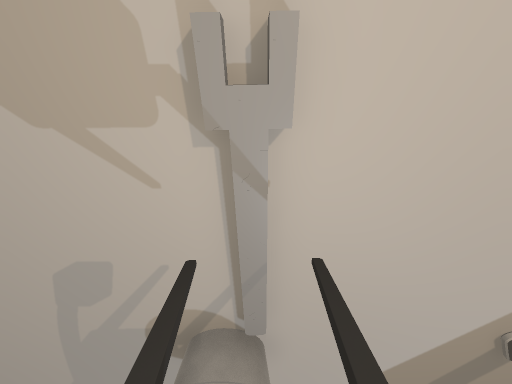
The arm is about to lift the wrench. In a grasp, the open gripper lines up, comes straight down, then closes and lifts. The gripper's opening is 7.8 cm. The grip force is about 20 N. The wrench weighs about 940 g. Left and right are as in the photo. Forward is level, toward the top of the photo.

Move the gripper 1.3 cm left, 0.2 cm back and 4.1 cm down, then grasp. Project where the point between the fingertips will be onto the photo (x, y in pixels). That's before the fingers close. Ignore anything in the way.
(239, 225)

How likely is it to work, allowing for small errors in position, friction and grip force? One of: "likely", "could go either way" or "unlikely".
likely

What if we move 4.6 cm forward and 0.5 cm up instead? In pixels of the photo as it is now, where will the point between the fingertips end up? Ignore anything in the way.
(254, 208)

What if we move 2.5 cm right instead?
(291, 260)

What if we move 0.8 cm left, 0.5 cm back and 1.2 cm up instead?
(242, 280)

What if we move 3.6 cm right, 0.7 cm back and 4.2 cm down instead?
(294, 229)

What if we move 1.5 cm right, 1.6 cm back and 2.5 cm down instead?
(272, 250)

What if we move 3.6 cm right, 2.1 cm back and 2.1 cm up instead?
(310, 309)
